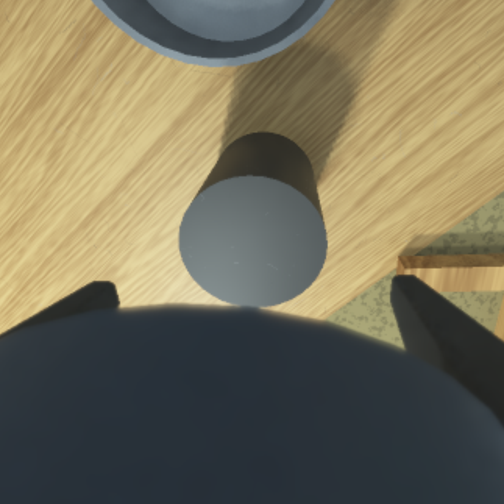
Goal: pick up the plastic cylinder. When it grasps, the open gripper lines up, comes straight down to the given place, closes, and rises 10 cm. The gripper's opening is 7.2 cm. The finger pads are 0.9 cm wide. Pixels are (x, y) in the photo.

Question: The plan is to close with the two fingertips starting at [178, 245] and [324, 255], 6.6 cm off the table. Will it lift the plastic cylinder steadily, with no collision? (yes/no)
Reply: yes
